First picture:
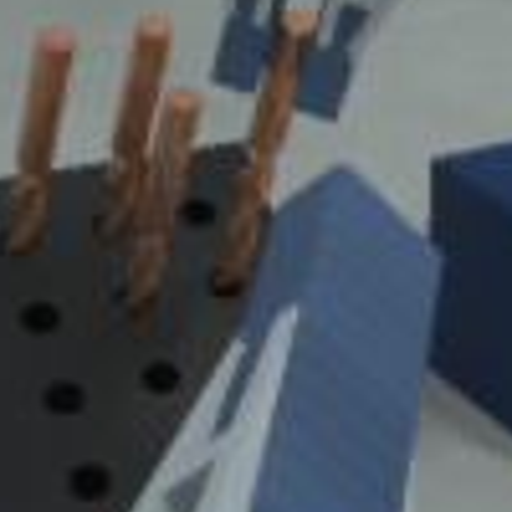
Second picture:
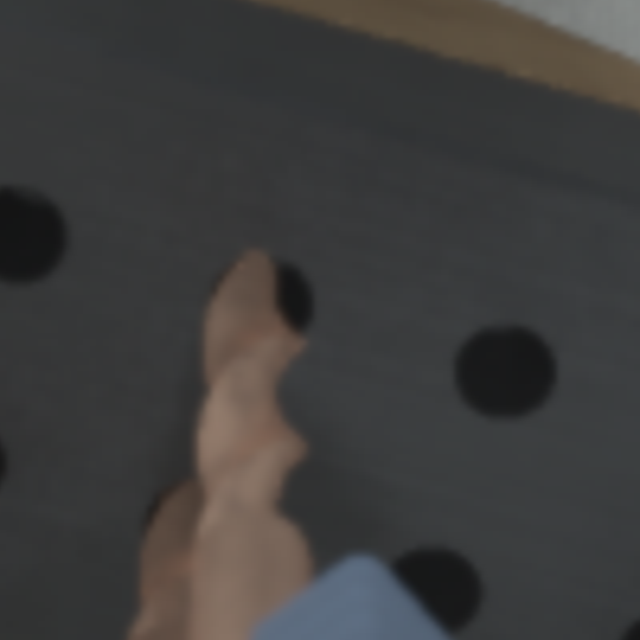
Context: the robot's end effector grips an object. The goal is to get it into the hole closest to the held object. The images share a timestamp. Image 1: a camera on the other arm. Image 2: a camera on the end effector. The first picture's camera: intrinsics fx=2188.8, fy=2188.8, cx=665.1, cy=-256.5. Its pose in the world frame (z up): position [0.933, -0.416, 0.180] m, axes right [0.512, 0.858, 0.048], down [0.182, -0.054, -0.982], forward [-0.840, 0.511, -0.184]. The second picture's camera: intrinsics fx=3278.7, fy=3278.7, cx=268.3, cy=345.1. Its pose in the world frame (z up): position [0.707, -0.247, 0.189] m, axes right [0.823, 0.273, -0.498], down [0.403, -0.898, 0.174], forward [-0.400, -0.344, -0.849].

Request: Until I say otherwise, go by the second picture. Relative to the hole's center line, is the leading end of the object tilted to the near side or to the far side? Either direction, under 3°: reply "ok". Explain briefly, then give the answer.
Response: Leading end at (253, 295)
30 mm back along its center line: (251, 533)
If it were straight, that would be at (227, 511)
The difference has a component of 19.3 px to the far side
At about 19.75 px/mm, that's 19.3 / 19.75 = 1.0 mm
Its rear end leans asin(1.0 / 30) = 2° that way, so its leading end points to the near side
Answer: ok
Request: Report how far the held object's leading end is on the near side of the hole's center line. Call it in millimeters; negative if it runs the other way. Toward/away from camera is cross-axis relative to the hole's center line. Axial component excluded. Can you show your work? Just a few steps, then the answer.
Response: The second picture: leading end at (253, 295), hole at (261, 303)
The first picture: leading end at (227, 279), hole at (225, 283)
Let g be the gap along the axis, d the offset away from the second picture's camera, and s the offset to the right in the second picture
s ≈ -0.5 mm
In the second picture it looks -0.4 mm out along the axis: 0.34 g + 0.94 d = -0.4
In the first picture it looks 0.7 mm out along the axis: 0.63 g - 0.49 d - 0.61 s = 0.7
Solving: g = 0.2 mm, d = -0.5 mm
Answer: 0.5
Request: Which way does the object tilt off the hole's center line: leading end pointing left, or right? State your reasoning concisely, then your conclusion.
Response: Leading end at (253, 295)
30 mm back along its center line: (251, 533)
If it were straight, that would be at (227, 511)
The difference has a component of 26.6 px right
At about 21.52 px/mm, that's 26.6 / 21.52 = 1.2 mm
Its rear end leans asin(1.2 / 30) = 2° that way, so its leading end points left
Answer: Left
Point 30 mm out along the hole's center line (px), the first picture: (261, 152)
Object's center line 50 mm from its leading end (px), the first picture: (286, 66)
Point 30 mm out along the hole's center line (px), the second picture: (236, 520)
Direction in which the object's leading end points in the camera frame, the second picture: [0.00, -0.38, 0.92]
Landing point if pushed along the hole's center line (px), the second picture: (254, 294)
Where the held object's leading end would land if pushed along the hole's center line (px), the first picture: (226, 280)
